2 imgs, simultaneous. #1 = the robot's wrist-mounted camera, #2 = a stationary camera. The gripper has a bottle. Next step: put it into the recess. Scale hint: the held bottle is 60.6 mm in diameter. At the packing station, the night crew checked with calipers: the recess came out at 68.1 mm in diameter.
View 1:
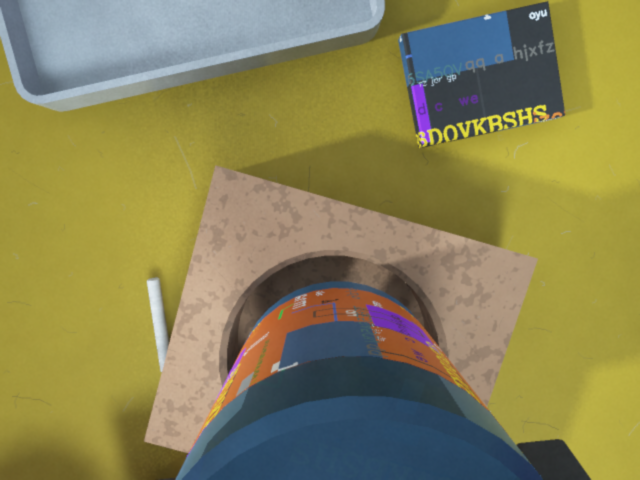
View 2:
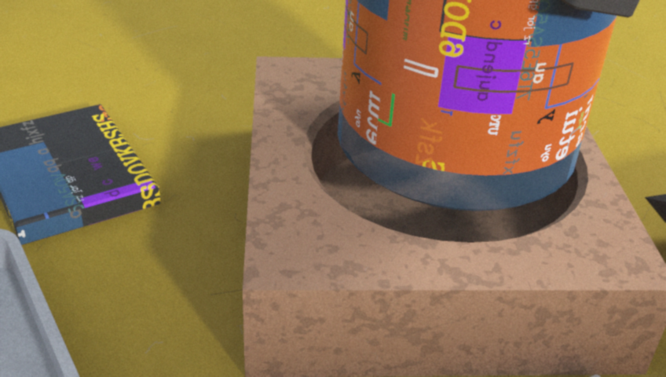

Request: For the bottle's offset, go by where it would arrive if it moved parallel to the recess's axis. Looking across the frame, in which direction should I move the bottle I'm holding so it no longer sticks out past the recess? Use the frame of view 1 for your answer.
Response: To the left.

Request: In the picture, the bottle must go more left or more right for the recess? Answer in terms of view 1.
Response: More left

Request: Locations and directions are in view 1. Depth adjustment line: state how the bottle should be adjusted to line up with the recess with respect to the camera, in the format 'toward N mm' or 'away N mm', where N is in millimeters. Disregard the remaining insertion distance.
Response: toward 3.5 mm

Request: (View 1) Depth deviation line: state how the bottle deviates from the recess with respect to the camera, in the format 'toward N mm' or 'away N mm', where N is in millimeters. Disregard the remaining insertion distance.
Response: away 3.5 mm
